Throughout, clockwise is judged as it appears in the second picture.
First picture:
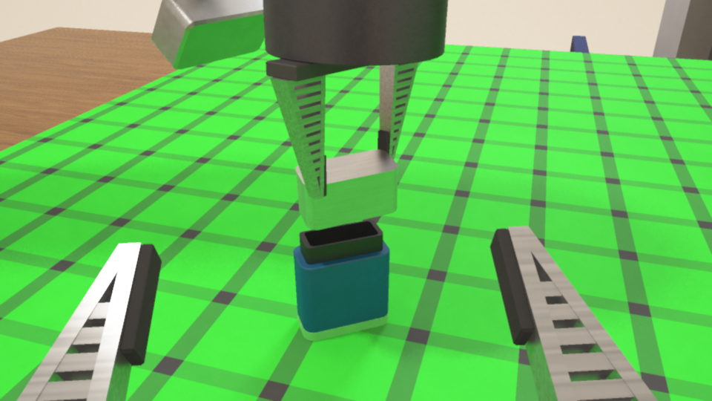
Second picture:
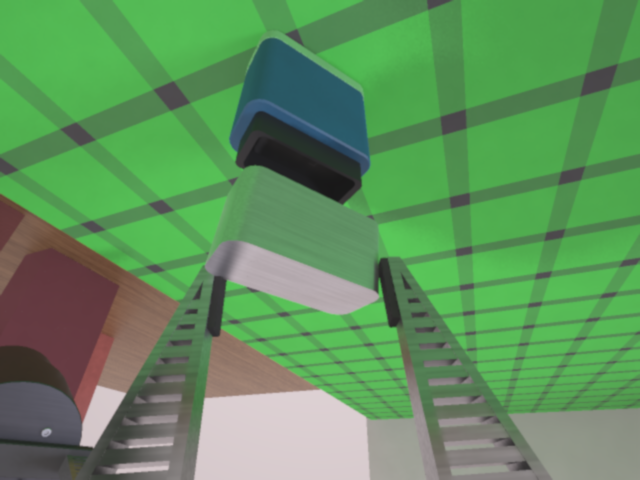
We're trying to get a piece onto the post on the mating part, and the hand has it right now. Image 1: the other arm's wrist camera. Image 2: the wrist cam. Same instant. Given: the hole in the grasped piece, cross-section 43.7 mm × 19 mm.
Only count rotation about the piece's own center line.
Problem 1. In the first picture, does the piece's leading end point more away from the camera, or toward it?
Away

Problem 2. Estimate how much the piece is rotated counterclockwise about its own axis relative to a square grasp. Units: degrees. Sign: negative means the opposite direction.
-31
